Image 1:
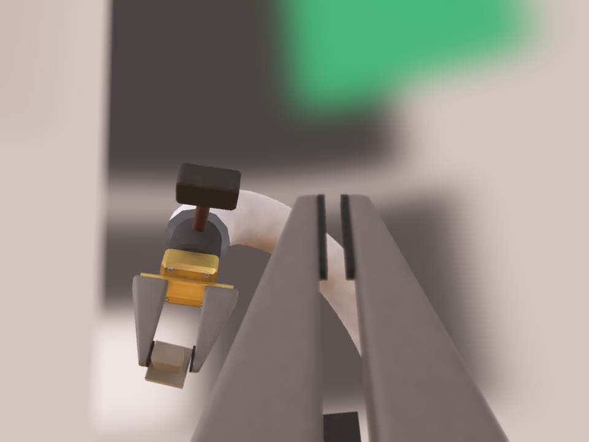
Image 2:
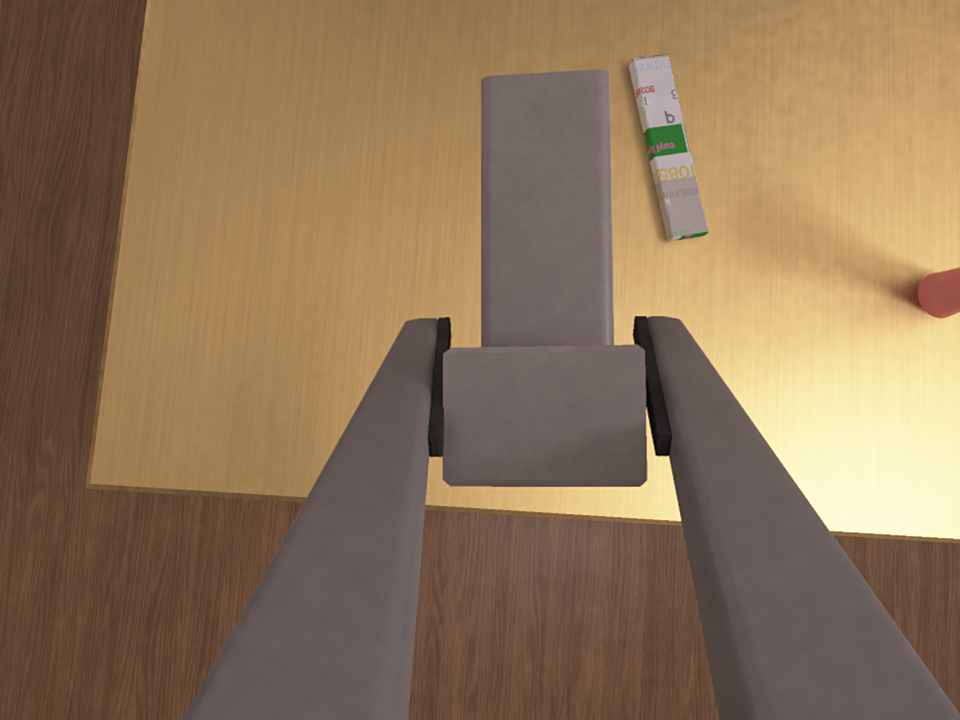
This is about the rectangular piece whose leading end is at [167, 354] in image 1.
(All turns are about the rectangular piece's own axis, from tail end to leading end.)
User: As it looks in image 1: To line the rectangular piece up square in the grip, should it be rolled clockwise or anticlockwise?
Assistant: Anticlockwise
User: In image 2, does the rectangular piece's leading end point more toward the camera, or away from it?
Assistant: Away
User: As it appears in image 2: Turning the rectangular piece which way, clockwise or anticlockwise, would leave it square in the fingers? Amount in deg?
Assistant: 6 deg clockwise
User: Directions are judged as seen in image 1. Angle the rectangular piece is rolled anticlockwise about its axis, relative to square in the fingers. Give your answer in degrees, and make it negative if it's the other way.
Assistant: -6
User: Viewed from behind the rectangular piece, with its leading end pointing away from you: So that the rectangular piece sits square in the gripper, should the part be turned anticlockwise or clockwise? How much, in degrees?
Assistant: 6 deg clockwise
